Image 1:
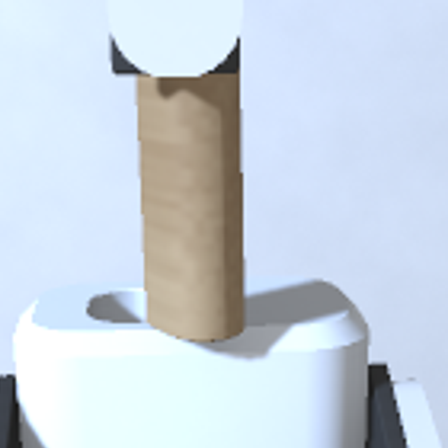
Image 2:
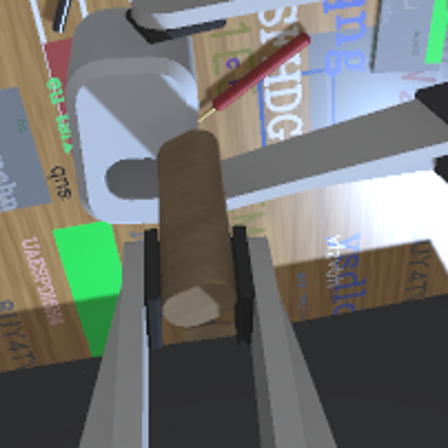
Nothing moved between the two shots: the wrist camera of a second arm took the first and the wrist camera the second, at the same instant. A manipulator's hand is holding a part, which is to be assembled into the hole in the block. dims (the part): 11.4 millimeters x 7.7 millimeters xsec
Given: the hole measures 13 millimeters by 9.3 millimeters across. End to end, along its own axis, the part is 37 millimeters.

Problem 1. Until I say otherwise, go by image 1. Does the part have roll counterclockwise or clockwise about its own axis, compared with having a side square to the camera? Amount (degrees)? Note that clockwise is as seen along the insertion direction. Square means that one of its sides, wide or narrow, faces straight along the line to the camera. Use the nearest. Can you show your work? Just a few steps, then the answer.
Across its leading end, its midline runs from (159, 332) to (228, 319)
Square to the camera, that would run from (154, 327) to (234, 325)
So it's rolled about 30° counterclockwise
=> Counterclockwise, 30°
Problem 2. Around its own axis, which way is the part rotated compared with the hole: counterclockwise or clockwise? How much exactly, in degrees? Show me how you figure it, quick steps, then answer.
Across its leading end, its midline runs from (159, 332) to (228, 319)
Matched to the hole, that would run from (154, 327) to (234, 324)
So it's rolled about 28° counterclockwise
=> Counterclockwise, 28°
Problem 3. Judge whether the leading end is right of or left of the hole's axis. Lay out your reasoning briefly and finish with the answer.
Leading end at (194, 326), hole at (133, 304)
Gap along the axis ≈ 0.2 mm
Pushed straight in, it lands at (194, 327)
Its miss has a component of 60.3 px right
Scale that way ≈ 9.91 px/mm
Offset = 60.3 / 9.91 = 6.1 mm
=> Right
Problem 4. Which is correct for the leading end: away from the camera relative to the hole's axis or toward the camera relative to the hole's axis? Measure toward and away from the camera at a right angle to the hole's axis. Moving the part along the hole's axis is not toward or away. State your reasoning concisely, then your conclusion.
Image 1: leading end at (194, 326), hole at (133, 304)
Image 2: leading end at (188, 150), hole at (140, 179)
Let g be the gap along the axis, d the offset away from image 1's camera, and s the offset to the right in image 1
s ≈ 6.1 mm
In image 1 it looks -2.3 mm out along the axis: 0.96 g + 0.27 d - 0.01 s = -2.3
In image 2 it looks 8.5 mm across the axis (right is positive): -1.0 d - 0.06 s = 8.5
Solving: g = 0.2 mm, d = -8.9 mm
=> Toward
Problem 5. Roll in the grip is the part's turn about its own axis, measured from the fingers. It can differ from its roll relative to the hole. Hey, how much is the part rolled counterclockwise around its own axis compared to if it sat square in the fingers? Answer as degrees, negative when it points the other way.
+28
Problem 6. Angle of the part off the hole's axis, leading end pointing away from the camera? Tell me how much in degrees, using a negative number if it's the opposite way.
0
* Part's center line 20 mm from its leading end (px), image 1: (188, 121)
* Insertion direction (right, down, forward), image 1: [0.05, 0.92, 0.38]
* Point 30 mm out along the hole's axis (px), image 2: (139, 299)
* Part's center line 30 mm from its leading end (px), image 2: (196, 270)
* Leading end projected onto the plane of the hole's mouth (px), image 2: (188, 150)
